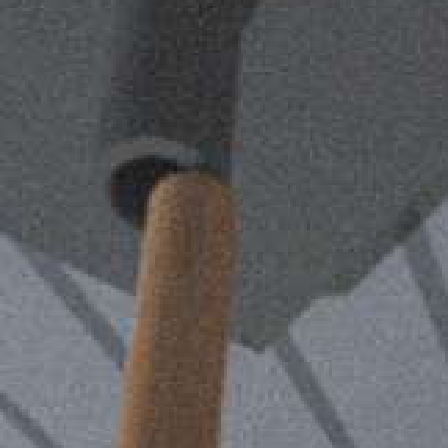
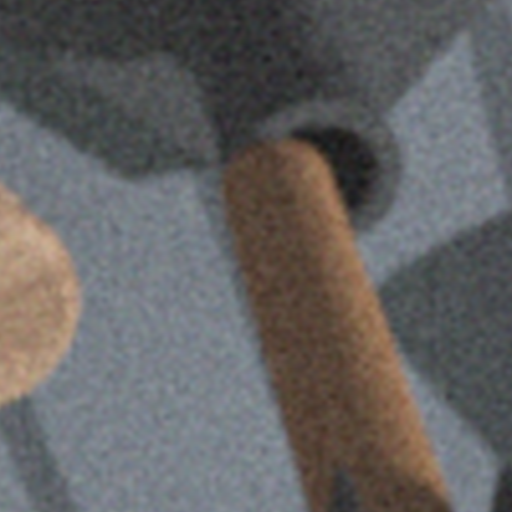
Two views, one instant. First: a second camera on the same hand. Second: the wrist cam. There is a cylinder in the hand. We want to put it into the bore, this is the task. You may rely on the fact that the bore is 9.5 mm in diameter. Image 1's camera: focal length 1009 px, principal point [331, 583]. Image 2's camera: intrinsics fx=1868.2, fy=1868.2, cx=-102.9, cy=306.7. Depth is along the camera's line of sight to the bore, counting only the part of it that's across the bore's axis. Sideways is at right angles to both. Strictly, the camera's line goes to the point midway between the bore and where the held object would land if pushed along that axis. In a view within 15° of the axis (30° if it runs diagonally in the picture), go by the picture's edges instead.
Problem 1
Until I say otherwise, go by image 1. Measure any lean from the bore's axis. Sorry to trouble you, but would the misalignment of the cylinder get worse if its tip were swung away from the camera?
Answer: Yes

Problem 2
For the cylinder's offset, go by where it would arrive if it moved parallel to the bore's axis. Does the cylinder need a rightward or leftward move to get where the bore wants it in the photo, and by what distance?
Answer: Leftward, 3.9 mm

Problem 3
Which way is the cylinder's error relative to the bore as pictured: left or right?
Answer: Right

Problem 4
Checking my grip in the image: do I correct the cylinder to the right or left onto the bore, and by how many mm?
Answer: Left, 3.9 mm
